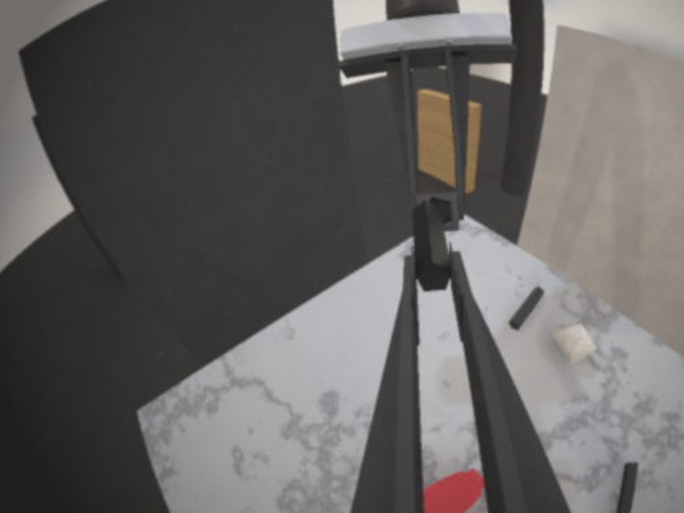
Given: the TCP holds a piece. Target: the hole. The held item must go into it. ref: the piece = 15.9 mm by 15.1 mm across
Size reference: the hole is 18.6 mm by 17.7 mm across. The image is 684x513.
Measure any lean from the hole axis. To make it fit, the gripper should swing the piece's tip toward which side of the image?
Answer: Right
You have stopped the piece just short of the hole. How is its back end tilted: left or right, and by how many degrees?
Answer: Right, 7°
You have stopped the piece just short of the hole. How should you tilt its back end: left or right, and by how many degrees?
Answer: Left, 7°
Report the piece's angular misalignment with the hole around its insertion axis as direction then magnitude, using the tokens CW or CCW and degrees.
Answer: CW 18
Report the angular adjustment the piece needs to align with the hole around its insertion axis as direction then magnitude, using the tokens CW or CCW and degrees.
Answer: CCW 18
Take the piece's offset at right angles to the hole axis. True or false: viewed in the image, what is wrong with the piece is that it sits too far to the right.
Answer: False
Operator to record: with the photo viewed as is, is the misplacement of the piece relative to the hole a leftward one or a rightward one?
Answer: Leftward
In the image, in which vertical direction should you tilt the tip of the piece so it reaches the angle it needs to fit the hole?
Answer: Down
